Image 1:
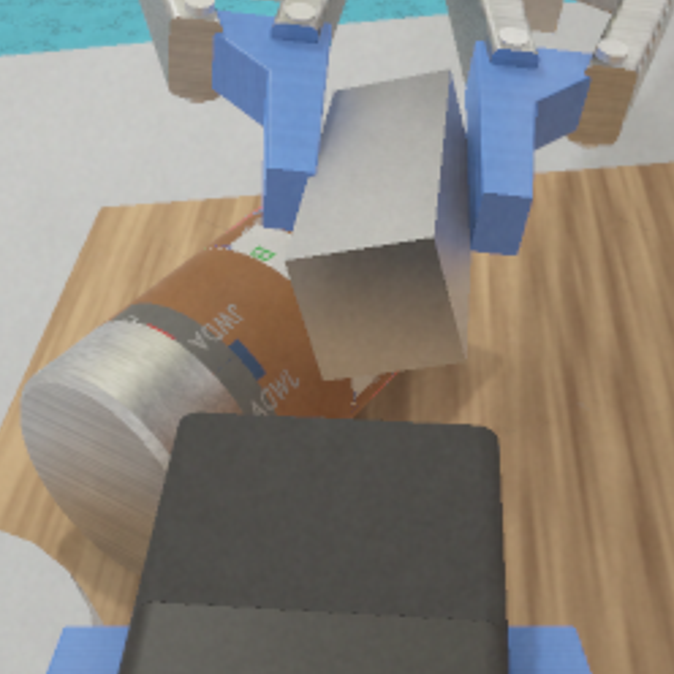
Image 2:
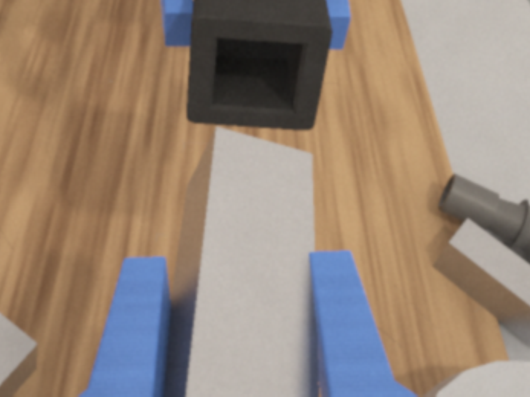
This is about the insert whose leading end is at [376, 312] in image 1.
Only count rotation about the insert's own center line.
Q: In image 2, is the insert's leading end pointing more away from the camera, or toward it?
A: Away

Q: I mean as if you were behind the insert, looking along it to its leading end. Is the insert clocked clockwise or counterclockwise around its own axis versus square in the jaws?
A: Clockwise

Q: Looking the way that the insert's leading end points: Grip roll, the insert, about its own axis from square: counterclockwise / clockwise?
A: Clockwise

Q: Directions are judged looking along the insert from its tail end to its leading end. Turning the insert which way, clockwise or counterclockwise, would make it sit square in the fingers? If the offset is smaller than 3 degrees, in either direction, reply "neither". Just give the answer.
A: Counterclockwise
